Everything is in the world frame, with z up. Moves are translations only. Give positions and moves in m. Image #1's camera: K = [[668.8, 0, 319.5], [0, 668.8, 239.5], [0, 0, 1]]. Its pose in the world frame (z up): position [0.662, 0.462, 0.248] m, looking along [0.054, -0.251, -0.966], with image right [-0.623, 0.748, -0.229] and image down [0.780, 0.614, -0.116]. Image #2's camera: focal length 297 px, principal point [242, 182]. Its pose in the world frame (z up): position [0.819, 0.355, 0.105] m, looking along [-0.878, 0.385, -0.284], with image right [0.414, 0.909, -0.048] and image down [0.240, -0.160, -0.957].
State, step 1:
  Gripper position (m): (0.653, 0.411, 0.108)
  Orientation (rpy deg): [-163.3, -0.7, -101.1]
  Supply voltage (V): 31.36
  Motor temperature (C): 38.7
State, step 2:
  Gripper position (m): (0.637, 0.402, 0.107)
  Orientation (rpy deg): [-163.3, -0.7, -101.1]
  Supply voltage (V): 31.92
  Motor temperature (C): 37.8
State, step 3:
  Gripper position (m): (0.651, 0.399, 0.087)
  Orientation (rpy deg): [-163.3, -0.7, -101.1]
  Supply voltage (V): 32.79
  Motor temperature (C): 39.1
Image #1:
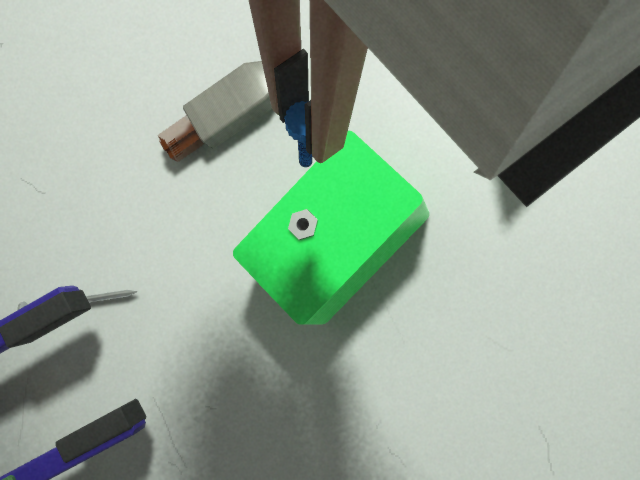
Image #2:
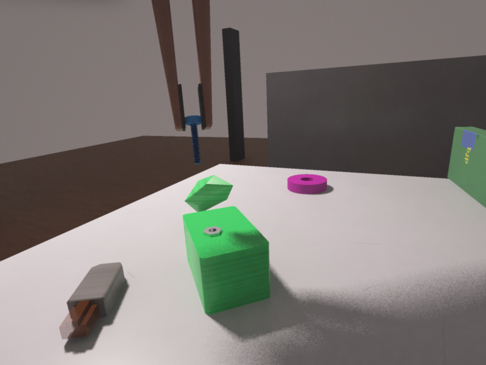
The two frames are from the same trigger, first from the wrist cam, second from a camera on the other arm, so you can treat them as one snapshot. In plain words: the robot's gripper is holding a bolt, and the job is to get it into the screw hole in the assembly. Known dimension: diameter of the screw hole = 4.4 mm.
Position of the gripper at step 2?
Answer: (0.637, 0.402, 0.107)
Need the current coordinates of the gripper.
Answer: (0.651, 0.399, 0.087)
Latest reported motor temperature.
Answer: 39.1 C
